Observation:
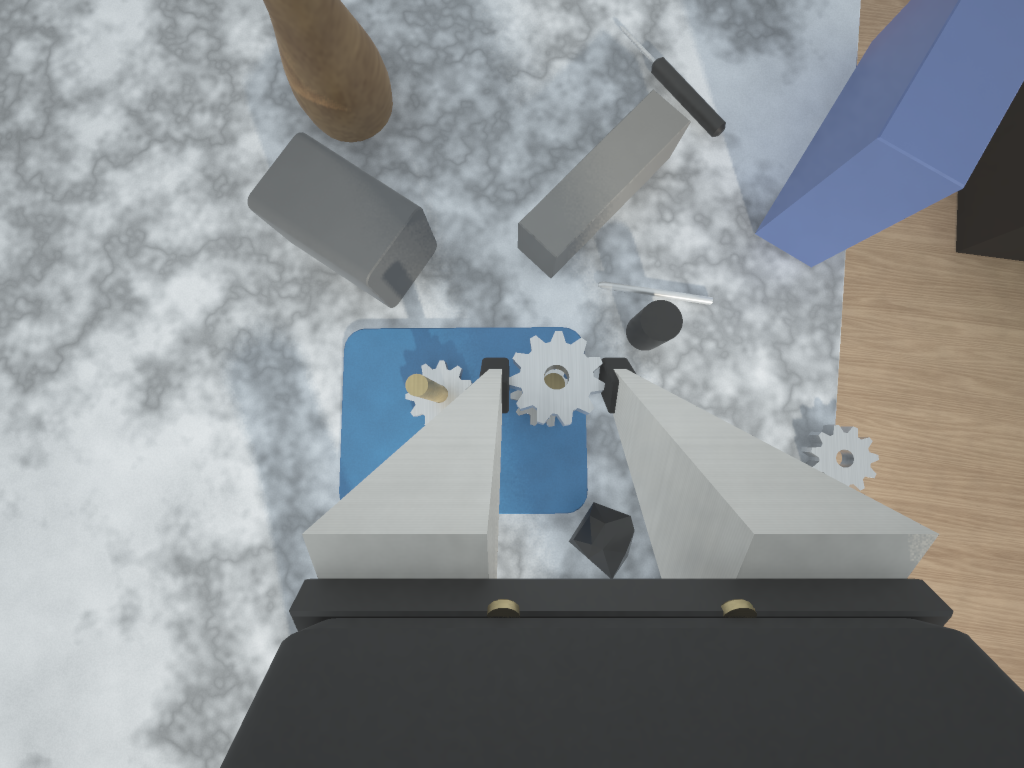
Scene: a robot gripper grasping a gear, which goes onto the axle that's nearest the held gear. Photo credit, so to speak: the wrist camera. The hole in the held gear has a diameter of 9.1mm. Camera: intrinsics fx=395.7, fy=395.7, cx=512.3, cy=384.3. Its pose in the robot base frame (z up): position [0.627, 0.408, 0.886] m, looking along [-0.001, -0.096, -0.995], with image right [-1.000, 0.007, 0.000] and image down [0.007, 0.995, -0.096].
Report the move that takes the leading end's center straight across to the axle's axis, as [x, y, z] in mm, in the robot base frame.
[0.0, 0.6, 0.0]

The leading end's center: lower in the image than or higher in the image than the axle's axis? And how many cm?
higher, 0.1 cm

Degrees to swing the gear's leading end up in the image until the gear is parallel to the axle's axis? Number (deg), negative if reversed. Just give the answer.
5

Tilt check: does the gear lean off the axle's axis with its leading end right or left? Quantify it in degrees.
right, 3 deg

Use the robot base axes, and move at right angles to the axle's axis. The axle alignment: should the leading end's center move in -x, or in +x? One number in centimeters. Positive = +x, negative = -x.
0.0

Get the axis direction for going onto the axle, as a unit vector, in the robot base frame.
[0.00, 0.00, -1.00]
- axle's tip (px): [553, 384]
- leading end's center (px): [555, 380]
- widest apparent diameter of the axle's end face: 23 px
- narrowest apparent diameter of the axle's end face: 22 px
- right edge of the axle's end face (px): [565, 384]
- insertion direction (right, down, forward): [0.00, 0.10, 1.00]
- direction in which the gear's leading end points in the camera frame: [0.05, 0.18, 0.98]

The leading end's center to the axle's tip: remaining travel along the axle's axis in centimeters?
Unclear from nearly end-on: about 0.3 to 2 cm. A look from the side would help.
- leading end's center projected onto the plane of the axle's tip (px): [553, 382]
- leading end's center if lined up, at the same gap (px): [555, 382]
